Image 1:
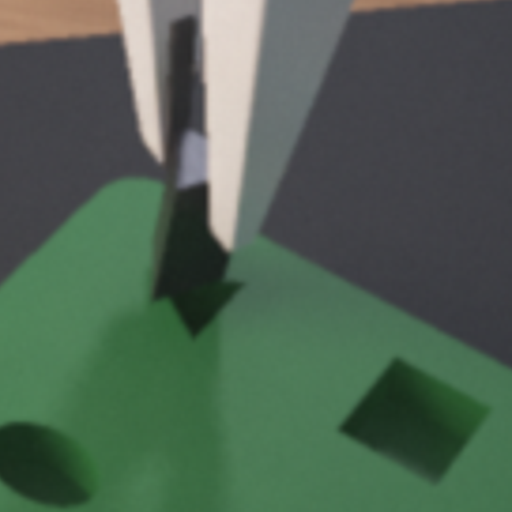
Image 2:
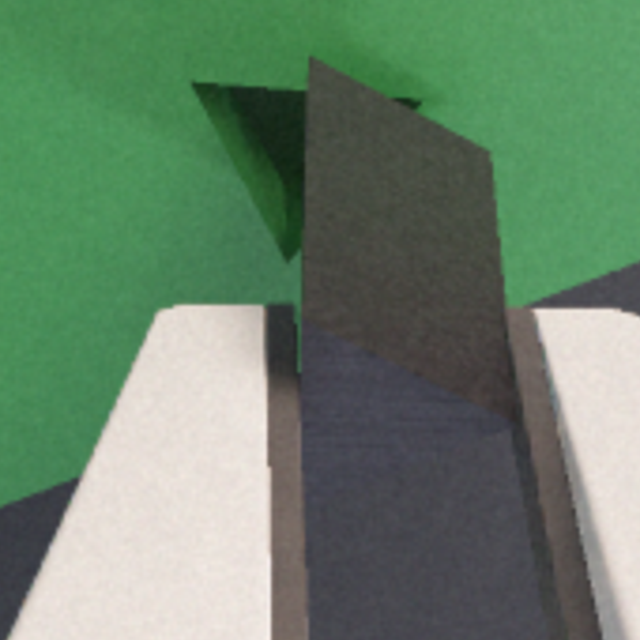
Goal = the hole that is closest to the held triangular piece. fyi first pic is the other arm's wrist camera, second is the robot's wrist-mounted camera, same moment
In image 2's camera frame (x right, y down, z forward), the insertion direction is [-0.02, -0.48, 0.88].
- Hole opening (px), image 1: (198, 298)
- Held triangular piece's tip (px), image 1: (176, 273)
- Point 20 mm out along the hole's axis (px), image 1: (205, 219)
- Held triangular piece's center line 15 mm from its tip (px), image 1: (190, 213)
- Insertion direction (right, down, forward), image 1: [0.03, 0.76, 0.65]
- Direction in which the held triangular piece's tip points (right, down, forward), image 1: [-0.08, 0.76, 0.65]
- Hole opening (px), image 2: (300, 150)
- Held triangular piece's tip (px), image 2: (367, 147)
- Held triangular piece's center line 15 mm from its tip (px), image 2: (369, 283)
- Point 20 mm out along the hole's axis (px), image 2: (309, 307)
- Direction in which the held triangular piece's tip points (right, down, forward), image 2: [0.02, -0.56, 0.83]
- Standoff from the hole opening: 3.1 mm
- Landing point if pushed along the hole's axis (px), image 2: (364, 125)
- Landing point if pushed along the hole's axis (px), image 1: (175, 285)
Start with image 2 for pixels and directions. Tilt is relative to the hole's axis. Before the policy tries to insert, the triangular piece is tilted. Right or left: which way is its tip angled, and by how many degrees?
Right, 2.9 degrees
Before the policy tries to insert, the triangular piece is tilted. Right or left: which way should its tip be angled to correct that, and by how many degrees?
Left, 2.9 degrees
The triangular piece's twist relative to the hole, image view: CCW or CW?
CW
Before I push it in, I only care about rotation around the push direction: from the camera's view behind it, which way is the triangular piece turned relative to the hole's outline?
Clockwise
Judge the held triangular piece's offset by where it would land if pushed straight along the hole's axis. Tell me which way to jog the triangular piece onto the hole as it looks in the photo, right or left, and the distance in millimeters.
Left, 4.6 millimeters
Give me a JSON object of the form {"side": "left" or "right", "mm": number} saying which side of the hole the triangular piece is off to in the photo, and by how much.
{"side": "right", "mm": 4.6}
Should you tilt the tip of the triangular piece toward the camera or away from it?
away
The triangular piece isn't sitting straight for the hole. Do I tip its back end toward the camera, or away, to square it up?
Toward
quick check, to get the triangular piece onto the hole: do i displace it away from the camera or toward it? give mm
away from the camera, 1.5 mm
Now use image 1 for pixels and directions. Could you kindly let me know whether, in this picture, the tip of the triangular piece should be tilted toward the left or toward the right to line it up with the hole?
The tip should be tilted toward the right.
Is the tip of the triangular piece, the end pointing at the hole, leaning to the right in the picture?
No
